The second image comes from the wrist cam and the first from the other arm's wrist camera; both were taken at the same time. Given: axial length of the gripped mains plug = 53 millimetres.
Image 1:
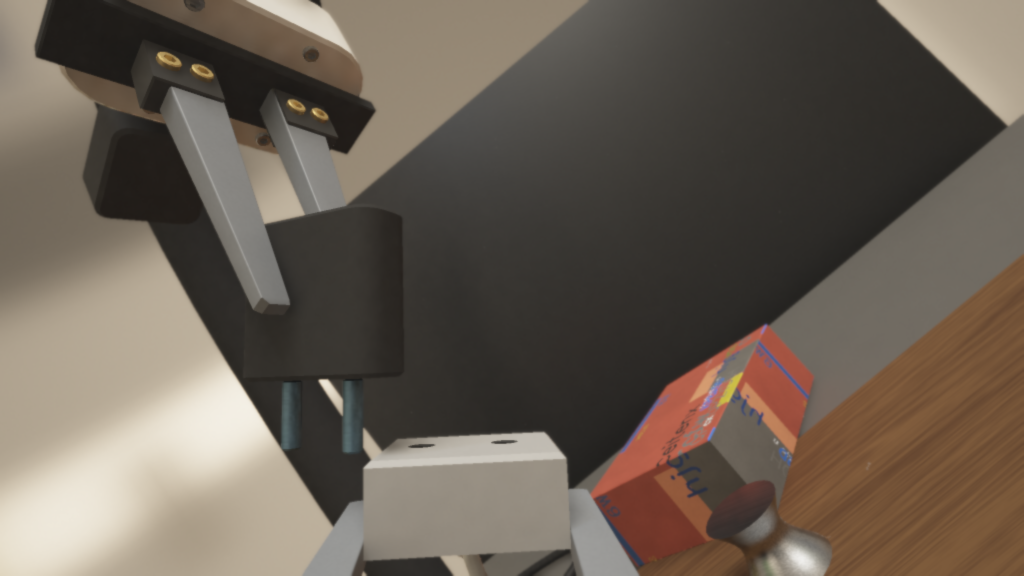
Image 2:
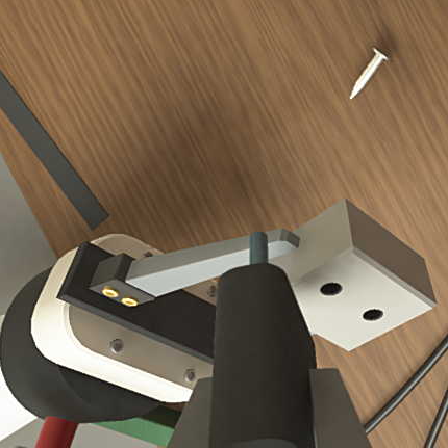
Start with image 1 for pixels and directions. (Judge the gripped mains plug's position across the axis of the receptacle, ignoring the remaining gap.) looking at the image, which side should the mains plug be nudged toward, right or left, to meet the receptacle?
right
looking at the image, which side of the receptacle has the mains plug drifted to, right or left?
left
